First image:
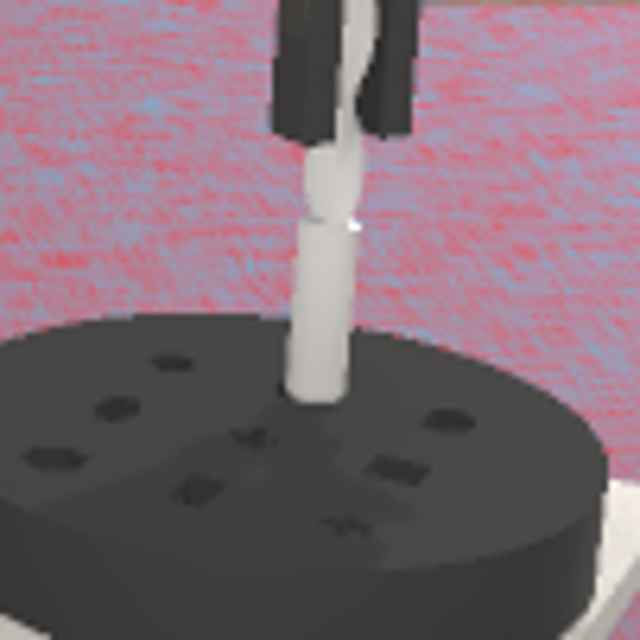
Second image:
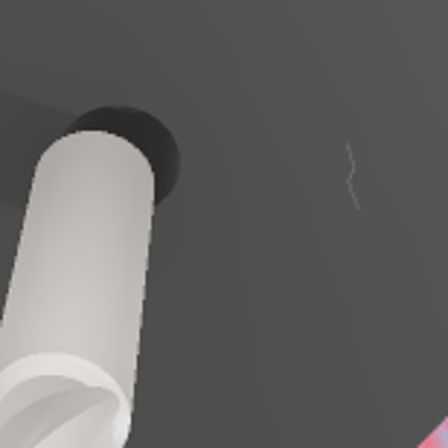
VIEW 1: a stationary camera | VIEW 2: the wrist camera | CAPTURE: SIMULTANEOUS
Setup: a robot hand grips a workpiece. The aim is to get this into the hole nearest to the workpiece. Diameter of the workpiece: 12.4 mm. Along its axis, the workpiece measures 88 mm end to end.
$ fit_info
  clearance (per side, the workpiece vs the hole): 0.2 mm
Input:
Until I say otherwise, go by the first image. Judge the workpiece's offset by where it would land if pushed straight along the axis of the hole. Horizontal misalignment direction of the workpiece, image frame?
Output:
right

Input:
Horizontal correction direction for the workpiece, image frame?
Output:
left

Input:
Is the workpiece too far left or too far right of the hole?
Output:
right

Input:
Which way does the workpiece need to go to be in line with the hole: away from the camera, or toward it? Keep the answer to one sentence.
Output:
It needs to go away from the camera.

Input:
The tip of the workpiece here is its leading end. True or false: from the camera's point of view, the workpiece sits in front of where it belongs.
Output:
True

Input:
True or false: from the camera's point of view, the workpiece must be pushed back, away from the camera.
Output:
True
